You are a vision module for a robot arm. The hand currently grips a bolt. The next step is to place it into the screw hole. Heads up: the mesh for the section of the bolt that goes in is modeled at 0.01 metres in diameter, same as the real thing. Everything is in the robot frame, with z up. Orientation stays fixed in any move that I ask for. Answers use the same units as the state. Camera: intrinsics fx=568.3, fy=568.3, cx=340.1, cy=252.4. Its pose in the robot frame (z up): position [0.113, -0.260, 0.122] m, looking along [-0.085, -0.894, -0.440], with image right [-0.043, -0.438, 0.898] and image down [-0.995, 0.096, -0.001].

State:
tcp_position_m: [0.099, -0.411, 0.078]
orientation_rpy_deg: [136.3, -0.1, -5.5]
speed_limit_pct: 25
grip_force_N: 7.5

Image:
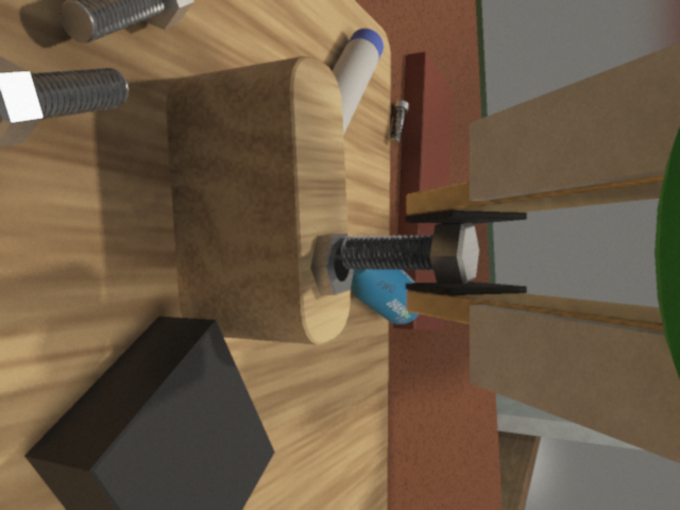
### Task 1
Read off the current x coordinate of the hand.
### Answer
0.099

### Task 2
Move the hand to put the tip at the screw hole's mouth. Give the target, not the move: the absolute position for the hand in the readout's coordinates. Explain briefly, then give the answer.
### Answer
Now at [0.099, -0.411, 0.078]
Move by [-0.003, 0.002, -0.001]
x: 0.099 - 0.003 = 0.096
y: -0.411 + 0.002 = -0.409
z: 0.078 - 0.001 = 0.077
=> [0.096, -0.409, 0.077]
